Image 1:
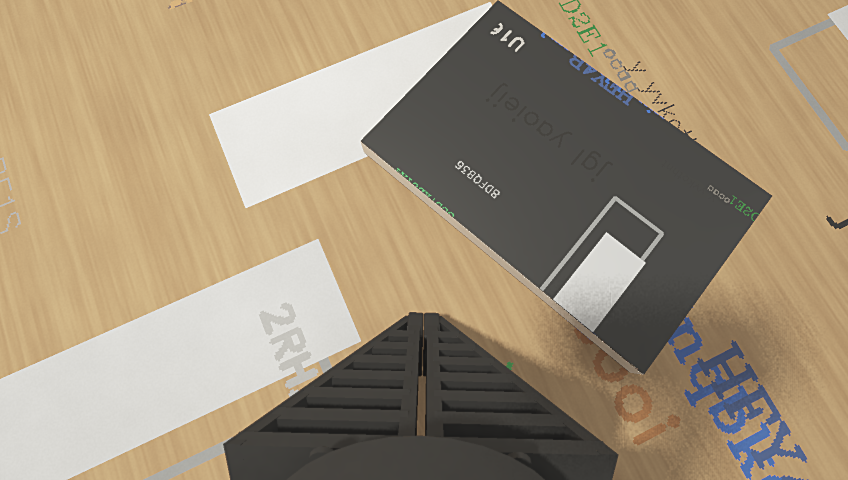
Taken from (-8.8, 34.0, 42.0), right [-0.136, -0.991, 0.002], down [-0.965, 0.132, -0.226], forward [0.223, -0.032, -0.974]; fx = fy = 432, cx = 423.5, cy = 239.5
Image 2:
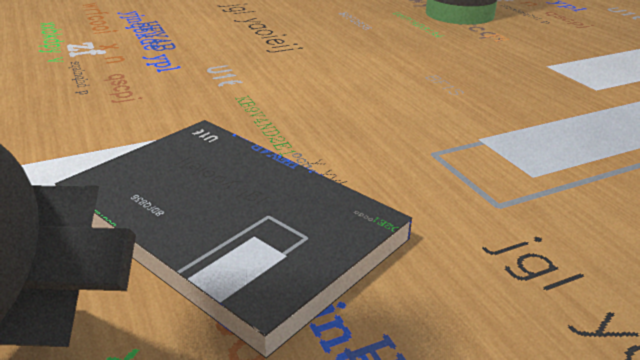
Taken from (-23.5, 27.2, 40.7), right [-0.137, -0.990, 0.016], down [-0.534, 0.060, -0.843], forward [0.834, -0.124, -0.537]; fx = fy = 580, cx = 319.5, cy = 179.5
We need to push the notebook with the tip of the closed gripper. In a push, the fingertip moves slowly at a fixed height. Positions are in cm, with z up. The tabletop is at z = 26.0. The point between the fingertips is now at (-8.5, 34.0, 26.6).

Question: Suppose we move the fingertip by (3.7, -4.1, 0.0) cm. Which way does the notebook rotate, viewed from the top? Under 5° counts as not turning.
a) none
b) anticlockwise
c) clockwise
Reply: a

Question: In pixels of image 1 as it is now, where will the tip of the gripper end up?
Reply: (519, 216)

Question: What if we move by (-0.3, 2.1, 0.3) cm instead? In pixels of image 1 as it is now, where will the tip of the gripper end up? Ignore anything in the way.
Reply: (363, 348)
